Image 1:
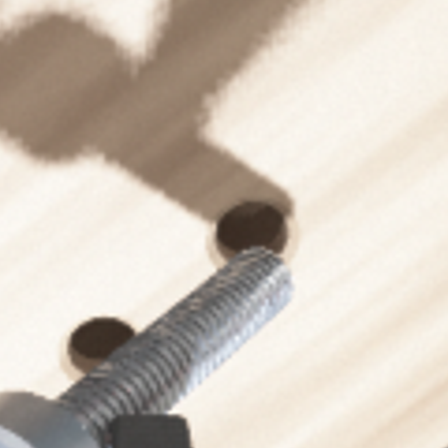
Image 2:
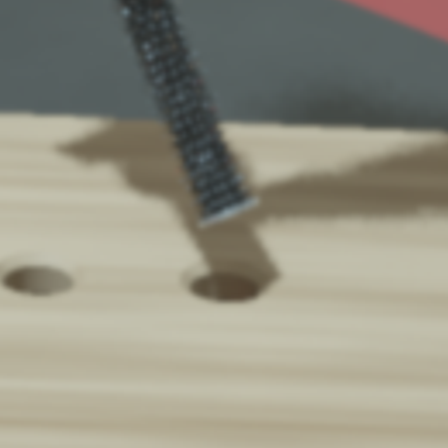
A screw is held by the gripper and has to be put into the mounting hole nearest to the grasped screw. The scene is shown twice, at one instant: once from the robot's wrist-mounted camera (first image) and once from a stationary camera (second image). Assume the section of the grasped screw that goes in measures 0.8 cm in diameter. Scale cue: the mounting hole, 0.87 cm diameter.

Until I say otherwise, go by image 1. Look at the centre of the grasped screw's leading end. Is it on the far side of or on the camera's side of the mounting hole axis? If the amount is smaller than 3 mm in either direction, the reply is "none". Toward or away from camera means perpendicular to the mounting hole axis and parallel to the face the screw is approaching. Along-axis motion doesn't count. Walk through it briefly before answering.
Image 1: tip at (263, 279), mounting hole at (253, 239)
Image 2: tip at (228, 215), mounting hole at (225, 281)
Let g be the gap along the axis, d the offset away from image 1's camera, and s the offset to the right in image 1
s ≈ -0.1 mm
In image 1 it looks 4.5 mm out along the axis: 0.48 g + 0.88 d = 4.5
In image 2 it looks 7.8 mm out along the axis: 0.88 g - 0.45 d - 0.17 s = 7.8
Solving: g = 9.0 mm, d = 0.2 mm
Final answer: none
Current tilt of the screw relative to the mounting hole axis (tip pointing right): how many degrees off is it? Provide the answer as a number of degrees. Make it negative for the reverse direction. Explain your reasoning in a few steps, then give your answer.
Tip at (263, 279)
30 mm back along its center line: (119, 400)
If it were straight, that would be at (307, 433)
The difference has a component of 173.0 px left
At about 10.71 px/mm, that's 173.0 / 10.71 = 16.2 mm
Its back end leans asin(16.2 / 30) = 33° that way, so its tip points right
Final answer: 33
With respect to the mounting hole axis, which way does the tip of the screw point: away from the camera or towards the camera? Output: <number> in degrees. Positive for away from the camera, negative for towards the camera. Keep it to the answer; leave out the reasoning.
13
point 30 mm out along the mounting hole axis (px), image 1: (293, 379)
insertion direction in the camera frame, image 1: [-0.01, -0.33, 0.94]
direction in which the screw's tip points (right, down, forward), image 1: [0.56, -0.25, 0.79]
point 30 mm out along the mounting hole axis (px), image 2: (243, 51)
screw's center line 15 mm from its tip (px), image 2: (181, 97)
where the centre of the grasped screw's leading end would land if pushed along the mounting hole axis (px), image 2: (223, 281)
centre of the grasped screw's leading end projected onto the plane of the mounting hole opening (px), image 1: (253, 242)
